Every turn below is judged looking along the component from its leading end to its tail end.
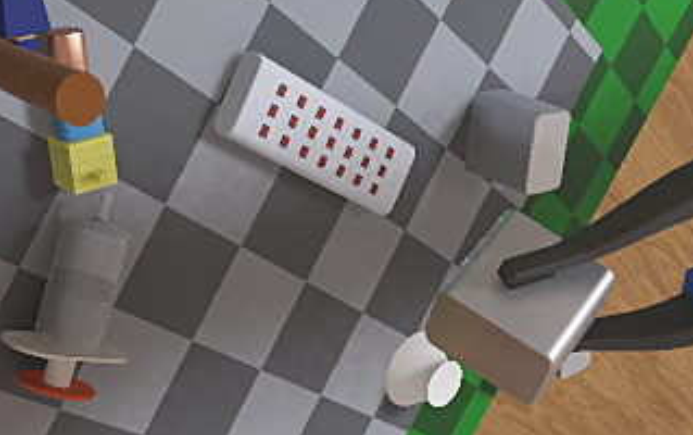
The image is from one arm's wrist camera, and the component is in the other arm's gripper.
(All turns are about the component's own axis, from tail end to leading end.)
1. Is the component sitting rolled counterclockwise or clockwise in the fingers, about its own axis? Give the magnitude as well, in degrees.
clockwise, 14.4°
